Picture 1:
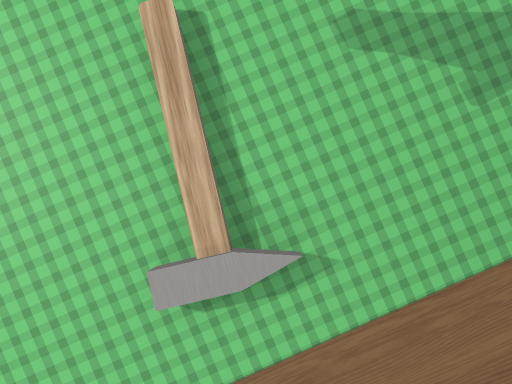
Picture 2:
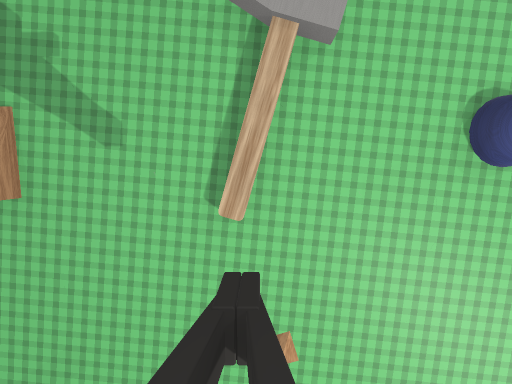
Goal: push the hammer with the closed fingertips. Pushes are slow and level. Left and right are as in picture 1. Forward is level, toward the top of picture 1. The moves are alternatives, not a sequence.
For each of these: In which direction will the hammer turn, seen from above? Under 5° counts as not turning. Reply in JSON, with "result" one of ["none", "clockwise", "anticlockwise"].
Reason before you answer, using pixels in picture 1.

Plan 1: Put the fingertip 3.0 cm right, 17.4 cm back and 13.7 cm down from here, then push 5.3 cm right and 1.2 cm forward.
Center of mass: (211, 258)
Path: (160, 230) to (231, 214)
Looking along the push, its line passes 2.9 cm left of the center of mass.
Pushing on the left turns it clockwise.
Answer: {"result": "clockwise"}

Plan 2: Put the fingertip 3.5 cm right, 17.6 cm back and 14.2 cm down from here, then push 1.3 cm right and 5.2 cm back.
Center of mass: (211, 258)
Path: (168, 233) to (185, 302)
Looking along the push, its line passes 2.7 cm right of the center of mass.
Pushing on the right turns it counterclockwise.
Answer: {"result": "anticlockwise"}

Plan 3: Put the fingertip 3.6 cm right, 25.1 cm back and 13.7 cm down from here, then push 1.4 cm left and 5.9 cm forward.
Center of mass: (211, 258)
Path: (168, 334) to (150, 255)
Looking along the push, its line passes 4.4 cm left of the center of mass.
Pushing on the left turns it clockwise.
Answer: {"result": "clockwise"}

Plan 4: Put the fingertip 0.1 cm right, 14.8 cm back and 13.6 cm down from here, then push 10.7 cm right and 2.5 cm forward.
Center of mass: (211, 258)
Path: (122, 196) to (264, 163)
Looking along the push, its line passes 6.1 cm left of the center of mass.
Pushing on the left turns it clockwise.
Answer: {"result": "clockwise"}

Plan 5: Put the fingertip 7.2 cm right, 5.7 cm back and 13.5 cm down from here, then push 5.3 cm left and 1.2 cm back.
Center of mass: (211, 258)
Path: (216, 74) to (145, 91)
Looking along the push, its line passes 13.3 cm right of the center of mass.
Pushing on the right turns it counterclockwise.
Answer: {"result": "anticlockwise"}

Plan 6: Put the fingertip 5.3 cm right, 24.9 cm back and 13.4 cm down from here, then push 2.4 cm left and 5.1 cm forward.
Center of mass: (211, 258)
Path: (190, 332) to (158, 263)
Looking along the push, its line passes 3.6 cm left of the center of mass.
Pushing on the left turns it clockwise.
Answer: {"result": "clockwise"}

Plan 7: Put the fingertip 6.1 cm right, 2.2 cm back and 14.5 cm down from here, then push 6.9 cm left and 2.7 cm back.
Center of mass: (211, 258)
Path: (203, 32) to (113, 67)
Looking along the push, its line passes 16.4 cm right of the center of mass.
Pushing on the right turns it counterclockwise.
Answer: {"result": "anticlockwise"}

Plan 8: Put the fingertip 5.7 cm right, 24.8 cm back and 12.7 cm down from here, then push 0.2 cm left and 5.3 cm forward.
Center of mass: (211, 258)
Path: (194, 334) to (191, 261)
Looking along the push, its line passes 1.3 cm left of the center of mass.
Pushing on the left turns it clockwise.
Answer: {"result": "clockwise"}
